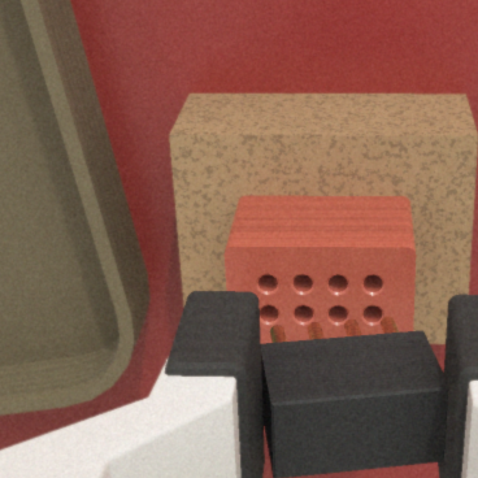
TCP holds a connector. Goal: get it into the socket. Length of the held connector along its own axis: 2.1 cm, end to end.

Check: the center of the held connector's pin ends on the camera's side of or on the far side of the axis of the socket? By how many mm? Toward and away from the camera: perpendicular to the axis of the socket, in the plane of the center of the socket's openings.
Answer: far side, 1 mm

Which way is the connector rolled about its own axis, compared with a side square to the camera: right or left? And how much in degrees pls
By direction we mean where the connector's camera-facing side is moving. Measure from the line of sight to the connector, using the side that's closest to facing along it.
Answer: right, 15 degrees

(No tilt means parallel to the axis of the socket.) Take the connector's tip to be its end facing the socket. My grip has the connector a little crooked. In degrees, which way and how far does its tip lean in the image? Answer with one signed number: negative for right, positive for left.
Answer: 11°

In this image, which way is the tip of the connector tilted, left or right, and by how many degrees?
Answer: Left, 11 degrees

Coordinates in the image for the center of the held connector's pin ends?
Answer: [332, 342]

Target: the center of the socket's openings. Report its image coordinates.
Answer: [320, 299]

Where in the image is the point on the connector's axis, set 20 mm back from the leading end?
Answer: [359, 428]

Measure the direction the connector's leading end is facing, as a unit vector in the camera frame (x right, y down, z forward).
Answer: [-0.17, -0.46, 0.87]

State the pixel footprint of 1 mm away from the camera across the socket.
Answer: 6.0

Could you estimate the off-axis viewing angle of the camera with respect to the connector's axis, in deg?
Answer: 33 degrees

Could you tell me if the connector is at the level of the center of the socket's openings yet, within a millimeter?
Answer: no

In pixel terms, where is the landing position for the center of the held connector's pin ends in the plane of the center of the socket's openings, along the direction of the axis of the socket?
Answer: [334, 307]
